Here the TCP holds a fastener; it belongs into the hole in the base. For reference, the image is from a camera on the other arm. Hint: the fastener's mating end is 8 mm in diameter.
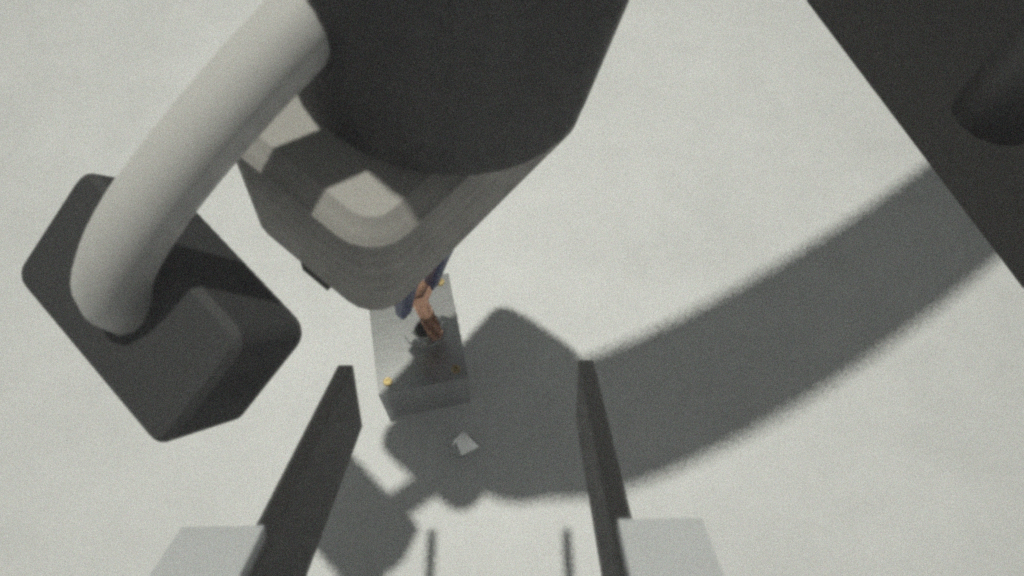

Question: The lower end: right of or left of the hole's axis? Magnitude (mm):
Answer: 5.4 mm right
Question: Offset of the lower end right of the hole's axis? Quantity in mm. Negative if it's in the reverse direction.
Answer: +5.4
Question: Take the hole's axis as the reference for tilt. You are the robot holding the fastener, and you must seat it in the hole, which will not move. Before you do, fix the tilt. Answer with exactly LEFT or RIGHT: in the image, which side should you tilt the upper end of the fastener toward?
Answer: RIGHT
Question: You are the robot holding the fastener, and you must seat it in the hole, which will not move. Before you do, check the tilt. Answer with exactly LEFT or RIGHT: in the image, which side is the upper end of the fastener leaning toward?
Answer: LEFT
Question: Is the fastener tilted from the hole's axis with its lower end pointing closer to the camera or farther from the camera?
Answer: Closer
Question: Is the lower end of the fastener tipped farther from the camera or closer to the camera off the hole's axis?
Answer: Closer
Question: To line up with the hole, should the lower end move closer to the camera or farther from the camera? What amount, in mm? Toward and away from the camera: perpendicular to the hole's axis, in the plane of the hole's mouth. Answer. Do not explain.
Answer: 5.7 mm farther
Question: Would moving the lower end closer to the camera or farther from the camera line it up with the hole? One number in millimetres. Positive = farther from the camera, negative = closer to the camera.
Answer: +5.7
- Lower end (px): (435, 334)
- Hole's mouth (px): (424, 329)
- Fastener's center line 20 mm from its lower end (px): (425, 311)
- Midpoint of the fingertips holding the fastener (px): (417, 298)
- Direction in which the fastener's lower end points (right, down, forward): [0.17, 0.62, 0.77]
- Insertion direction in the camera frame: [-0.03, 0.51, 0.86]
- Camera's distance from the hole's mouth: 31.3 cm
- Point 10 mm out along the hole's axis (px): (422, 320)
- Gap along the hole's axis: 2.3 mm
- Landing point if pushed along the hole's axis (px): (436, 336)
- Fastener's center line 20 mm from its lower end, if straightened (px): (432, 316)
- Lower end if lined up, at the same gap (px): (423, 327)
